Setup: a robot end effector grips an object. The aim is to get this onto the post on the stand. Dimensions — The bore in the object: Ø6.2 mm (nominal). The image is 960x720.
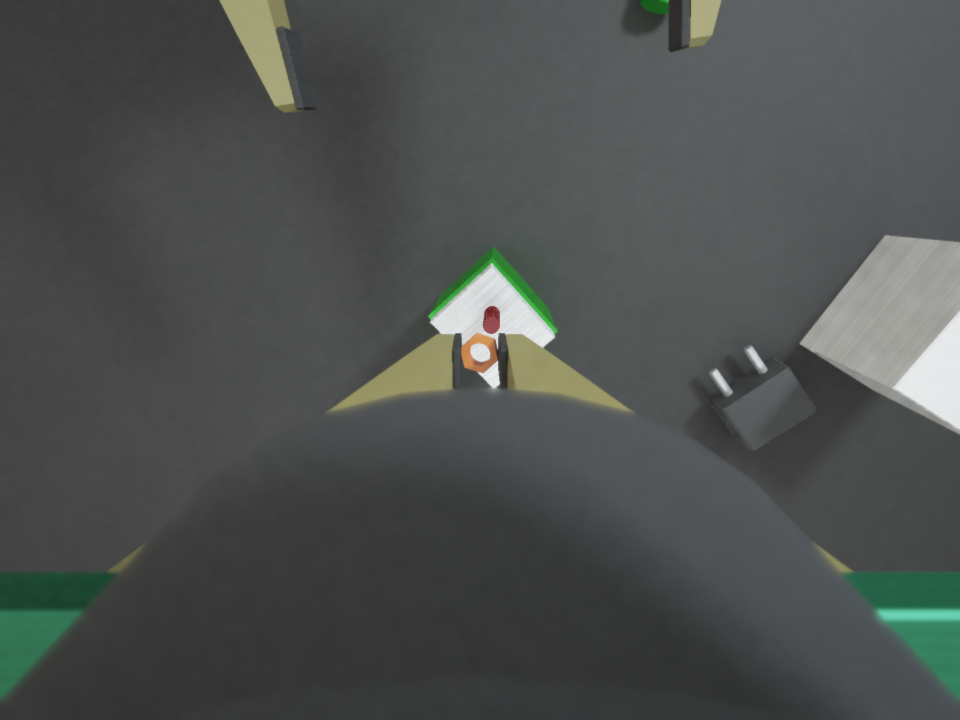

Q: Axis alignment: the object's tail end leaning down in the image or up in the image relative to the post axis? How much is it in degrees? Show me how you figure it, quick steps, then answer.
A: Leading end at [481, 350]
10 mm back along its center line: [476, 358]
If it were straight, that would be at [480, 360]
The difference has a component of 2.2 px up in the image
At about 3.57 px/mm, that's 2.2 / 3.57 = 0.6 mm
Its tail end leans asin(0.6 / 10) = 3° that way, so its leading end points down in the image
Answer: 3 deg up
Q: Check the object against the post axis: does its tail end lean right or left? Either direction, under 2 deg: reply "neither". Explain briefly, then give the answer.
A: Leading end at [481, 350]
10 mm back along its center line: [476, 358]
If it were straight, that would be at [480, 360]
The difference has a component of 3.5 px left
At about 3.72 px/mm, that's 3.5 / 3.72 = 0.9 mm
Its tail end leans asin(0.9 / 10) = 5° that way, so its leading end points right
Answer: left
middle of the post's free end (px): [491, 325]
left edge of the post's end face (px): [482, 325]
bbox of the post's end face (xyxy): [482, 317, 499, 334]
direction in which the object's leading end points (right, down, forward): [0.13, -0.22, 0.97]
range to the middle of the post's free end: 18.8 cm
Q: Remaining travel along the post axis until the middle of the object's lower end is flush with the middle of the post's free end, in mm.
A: Unclear from nearly end-on: probably 21 to 41 mm. A look from the side would help.
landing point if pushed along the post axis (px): [484, 327]
